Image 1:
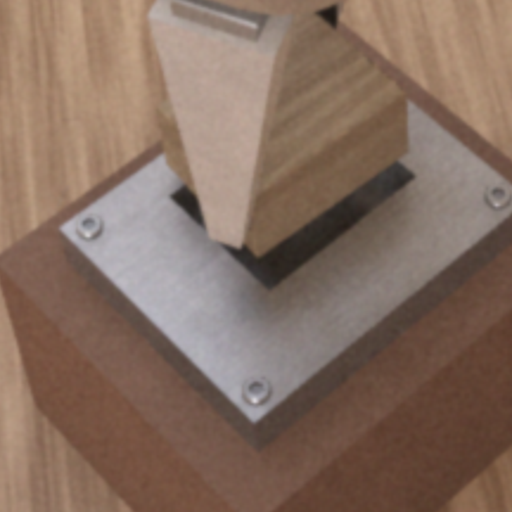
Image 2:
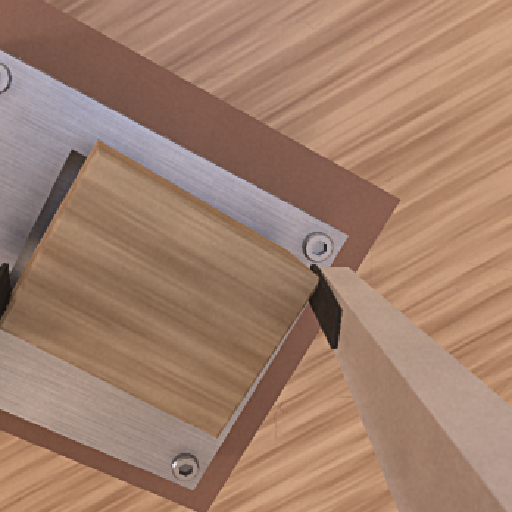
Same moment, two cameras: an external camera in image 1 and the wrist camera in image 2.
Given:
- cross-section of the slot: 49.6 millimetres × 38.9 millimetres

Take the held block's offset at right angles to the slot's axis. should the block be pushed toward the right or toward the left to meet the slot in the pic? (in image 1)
toward the right

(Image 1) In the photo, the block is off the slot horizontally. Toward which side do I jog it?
The right side

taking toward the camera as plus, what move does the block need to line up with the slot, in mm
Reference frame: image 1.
+4.8 mm

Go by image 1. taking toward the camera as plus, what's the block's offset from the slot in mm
-4.8 mm

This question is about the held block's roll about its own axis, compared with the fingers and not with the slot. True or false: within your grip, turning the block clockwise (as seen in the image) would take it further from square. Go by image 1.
True

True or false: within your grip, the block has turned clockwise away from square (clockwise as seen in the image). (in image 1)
True

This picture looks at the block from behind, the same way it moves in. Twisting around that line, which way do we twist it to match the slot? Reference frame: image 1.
Counterclockwise.

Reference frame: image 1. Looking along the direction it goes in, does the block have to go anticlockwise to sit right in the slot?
Yes

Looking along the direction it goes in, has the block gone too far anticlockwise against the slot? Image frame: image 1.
No
